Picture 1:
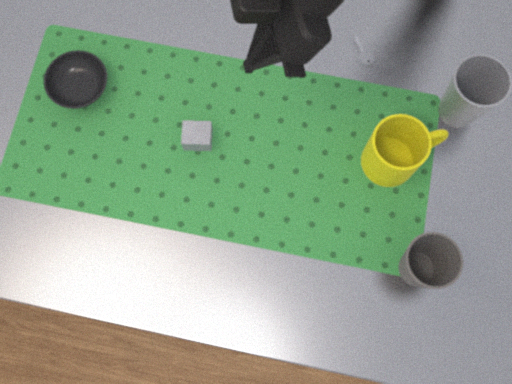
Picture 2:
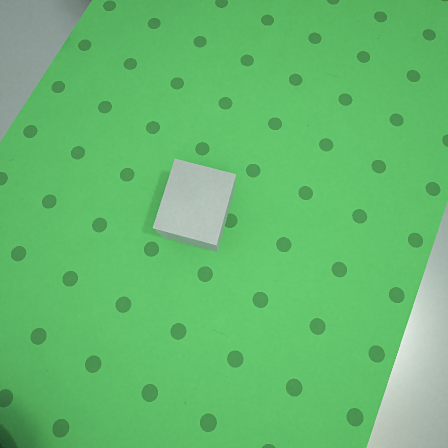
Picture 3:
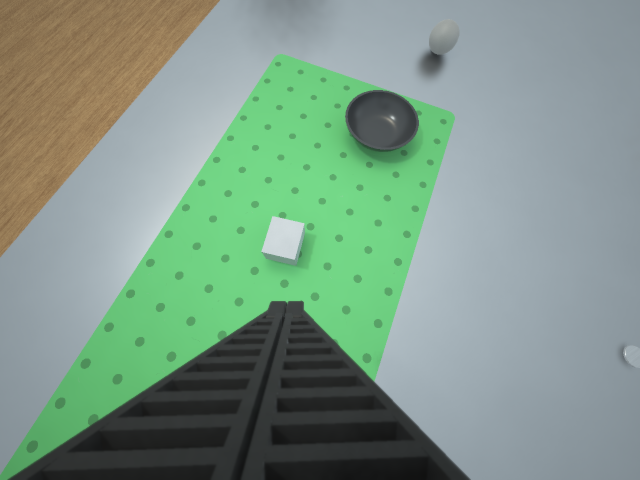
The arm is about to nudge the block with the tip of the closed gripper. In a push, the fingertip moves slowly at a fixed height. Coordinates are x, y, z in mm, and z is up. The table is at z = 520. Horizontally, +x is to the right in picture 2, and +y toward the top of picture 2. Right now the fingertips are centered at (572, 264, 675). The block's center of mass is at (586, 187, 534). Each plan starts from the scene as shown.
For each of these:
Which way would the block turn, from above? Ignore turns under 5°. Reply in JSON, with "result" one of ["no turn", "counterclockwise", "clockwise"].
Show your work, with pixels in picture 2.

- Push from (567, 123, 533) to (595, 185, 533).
Center of mass: (197, 207)
Path: (159, 325) to (212, 211)
Looking along the push, its line passes 9 mm right of the center of mass.
Pushing on the right turns it counterclockwise.
Answer: {"result": "counterclockwise"}

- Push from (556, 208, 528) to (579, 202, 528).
Center of mass: (197, 207)
Path: (148, 175) to (186, 185)
Looking along the push, its line passes 13 mm left of the center of mass.
Pushing on the left turns it clockwise.
Answer: {"result": "clockwise"}

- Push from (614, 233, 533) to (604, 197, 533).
Center of mass: (197, 207)
Path: (244, 133) to (228, 191)
Looking along the push, its line passes 14 mm left of the center of mass.
Pushing on the left turns it clockwise.
Answer: {"result": "clockwise"}
